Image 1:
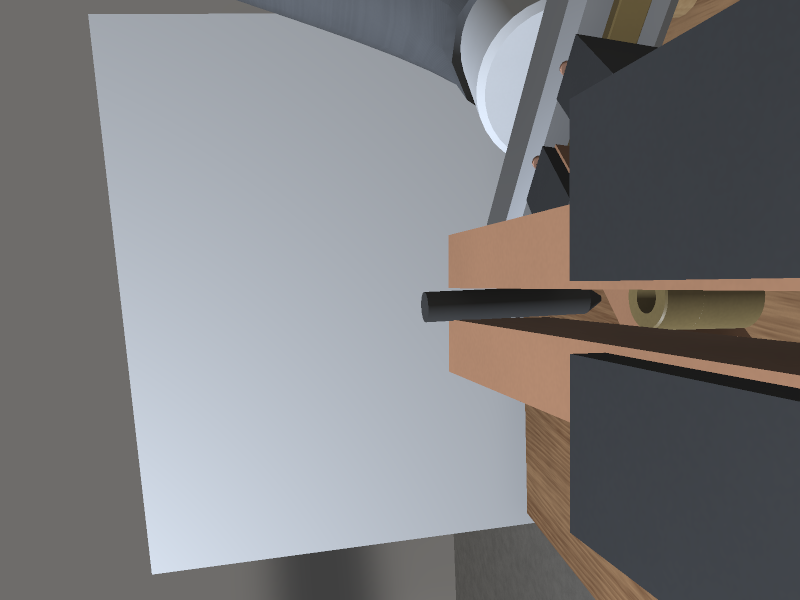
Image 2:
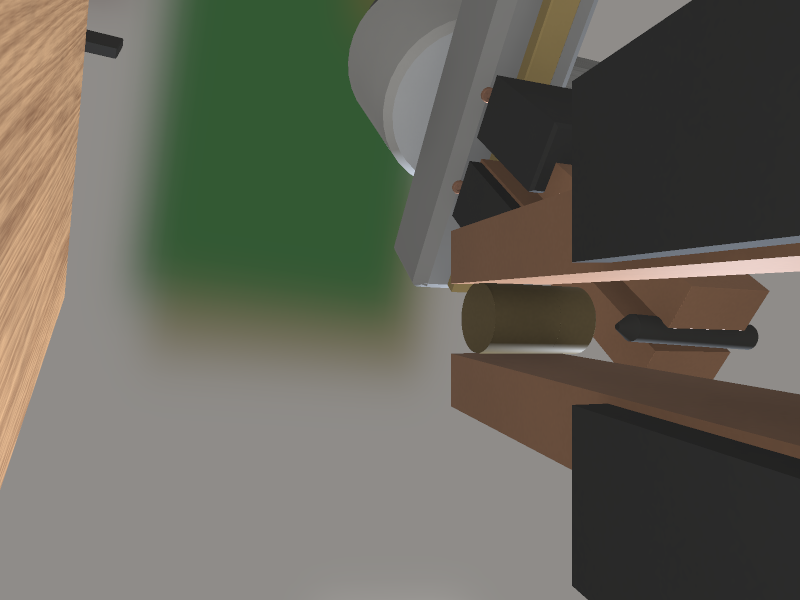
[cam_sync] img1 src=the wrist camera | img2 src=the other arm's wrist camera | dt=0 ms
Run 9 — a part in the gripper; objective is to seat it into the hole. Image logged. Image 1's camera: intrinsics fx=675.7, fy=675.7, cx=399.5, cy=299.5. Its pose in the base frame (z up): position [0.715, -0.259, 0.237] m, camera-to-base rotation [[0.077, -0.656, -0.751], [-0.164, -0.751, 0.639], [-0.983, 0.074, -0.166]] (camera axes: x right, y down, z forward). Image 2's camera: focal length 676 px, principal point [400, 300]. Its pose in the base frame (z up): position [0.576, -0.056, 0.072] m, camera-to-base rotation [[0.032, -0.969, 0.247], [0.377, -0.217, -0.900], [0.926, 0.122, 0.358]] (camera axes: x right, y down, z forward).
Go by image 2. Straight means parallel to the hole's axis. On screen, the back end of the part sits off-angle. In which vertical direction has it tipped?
Down

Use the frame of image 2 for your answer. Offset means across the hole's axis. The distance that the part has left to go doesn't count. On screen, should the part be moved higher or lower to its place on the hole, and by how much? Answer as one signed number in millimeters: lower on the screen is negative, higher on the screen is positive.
+1.1 mm

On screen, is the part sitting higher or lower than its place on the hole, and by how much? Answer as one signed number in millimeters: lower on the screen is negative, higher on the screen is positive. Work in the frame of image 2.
-1.1 mm
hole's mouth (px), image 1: [646, 297]
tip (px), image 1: [599, 298]
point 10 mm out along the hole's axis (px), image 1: [604, 297]
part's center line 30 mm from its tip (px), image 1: [466, 305]
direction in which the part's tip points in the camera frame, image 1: [0.98, -0.05, 0.20]
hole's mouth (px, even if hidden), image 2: [575, 320]
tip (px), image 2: [617, 326]
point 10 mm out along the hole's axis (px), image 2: [613, 321]
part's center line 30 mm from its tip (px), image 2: [719, 334]
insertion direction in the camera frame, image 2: [-0.93, -0.04, -0.37]
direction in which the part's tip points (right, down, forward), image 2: [-0.93, -0.08, -0.37]
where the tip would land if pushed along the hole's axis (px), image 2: [579, 325]
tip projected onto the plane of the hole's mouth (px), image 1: [641, 298]

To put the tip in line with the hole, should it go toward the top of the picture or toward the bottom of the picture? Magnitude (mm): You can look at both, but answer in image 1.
up, 0.2 mm

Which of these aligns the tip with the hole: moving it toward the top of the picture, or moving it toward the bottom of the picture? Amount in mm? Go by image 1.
up, 0.2 mm
